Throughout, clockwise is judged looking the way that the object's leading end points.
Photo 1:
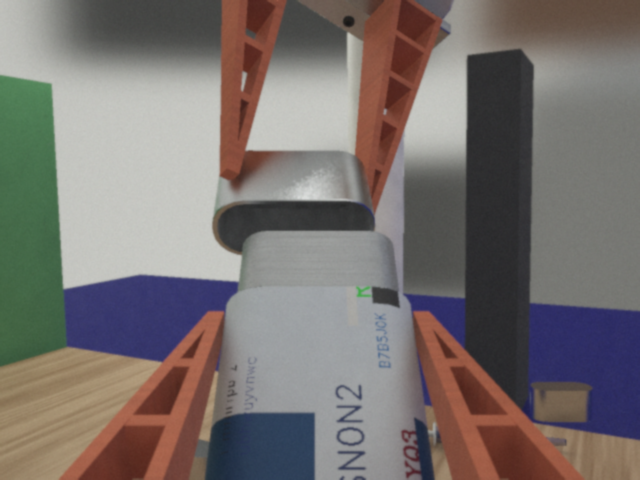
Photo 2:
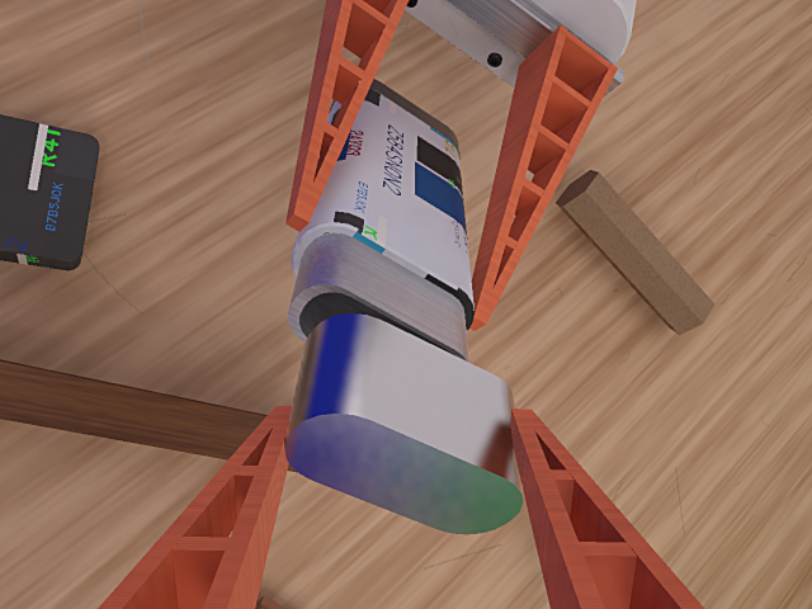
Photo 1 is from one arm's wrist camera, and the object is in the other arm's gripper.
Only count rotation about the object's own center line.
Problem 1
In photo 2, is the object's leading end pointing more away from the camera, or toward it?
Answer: away
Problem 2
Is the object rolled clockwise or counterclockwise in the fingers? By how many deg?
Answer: clockwise, 31°
